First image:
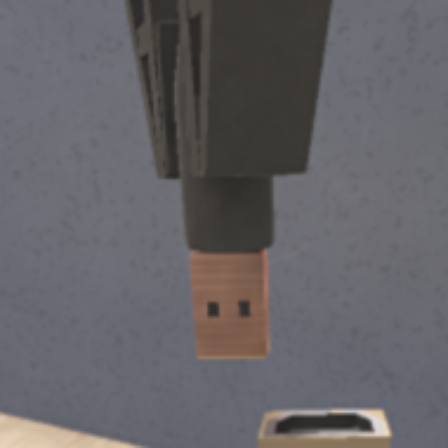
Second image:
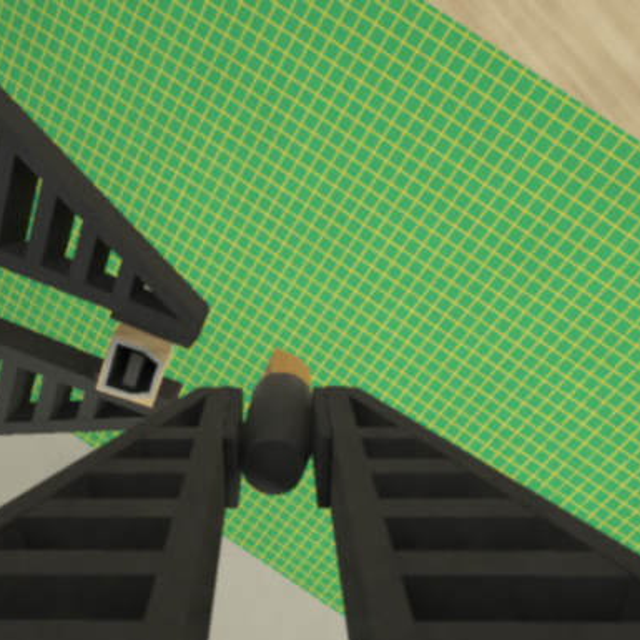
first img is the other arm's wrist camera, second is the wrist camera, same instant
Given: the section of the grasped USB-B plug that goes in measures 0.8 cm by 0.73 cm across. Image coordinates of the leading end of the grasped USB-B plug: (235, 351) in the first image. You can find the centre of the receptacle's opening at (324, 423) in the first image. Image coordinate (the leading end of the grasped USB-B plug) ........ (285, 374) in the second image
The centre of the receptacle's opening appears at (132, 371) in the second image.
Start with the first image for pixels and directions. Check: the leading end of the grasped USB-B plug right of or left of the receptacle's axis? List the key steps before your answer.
Tip at (235, 351), receptacle at (324, 423)
Gap along the axis ≈ 3.0 mm
Pushed straight in, it lands at (237, 376)
Its miss has a component of 83.7 px left
Scale that way ≈ 9.58 px/mm
Offset = 83.7 / 9.58 = 8.7 mm
Final answer: left
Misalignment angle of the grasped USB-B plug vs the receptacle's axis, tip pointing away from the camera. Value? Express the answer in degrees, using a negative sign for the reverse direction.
6
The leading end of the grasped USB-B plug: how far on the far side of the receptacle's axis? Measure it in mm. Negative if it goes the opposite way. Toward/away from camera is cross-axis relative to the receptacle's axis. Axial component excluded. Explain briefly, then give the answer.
The first image: tip at (235, 351), receptacle at (324, 423)
The second image: tip at (285, 374), receptacle at (132, 371)
Let g be the gap along the axis, d the offset away from the first image's camera, and s the offset to the right in the first image
s ≈ -8.7 mm
In the first image it looks 8.6 mm out along the axis: 0.97 g + 0.22 d + 0.01 s = 8.6
In the second image it looks 23.9 mm across the axis (right is positive): 0.98 d + 0.19 s = 23.9
Solving: g = 3.0 mm, d = 26.1 mm
Final answer: 26.1
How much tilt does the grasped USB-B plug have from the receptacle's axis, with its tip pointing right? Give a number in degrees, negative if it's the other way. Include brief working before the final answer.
Tip at (235, 351)
10 mm back along its center line: (231, 265)
If it were straight, that would be at (231, 264)
The difference has a component of 0.1 px left
At about 8.8 px/mm, that's 0.1 / 8.8 = 0.0 mm
Its rear end leans asin(0.0 / 10) = 0° that way
Final answer: 0
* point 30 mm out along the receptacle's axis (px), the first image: (317, 59)
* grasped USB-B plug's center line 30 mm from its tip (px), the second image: (275, 453)
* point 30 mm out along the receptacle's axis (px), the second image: (92, 453)
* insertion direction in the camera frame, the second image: [-0.02, -0.41, 0.91]
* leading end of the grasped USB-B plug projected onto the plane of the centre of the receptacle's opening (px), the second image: (284, 368)
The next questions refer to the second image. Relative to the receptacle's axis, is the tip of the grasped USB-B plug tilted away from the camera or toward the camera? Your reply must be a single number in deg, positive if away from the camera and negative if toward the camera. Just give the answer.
1
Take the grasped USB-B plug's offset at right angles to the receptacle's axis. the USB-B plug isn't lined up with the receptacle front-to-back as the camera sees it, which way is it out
forward, toward the camera
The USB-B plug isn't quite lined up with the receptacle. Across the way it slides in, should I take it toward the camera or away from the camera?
away
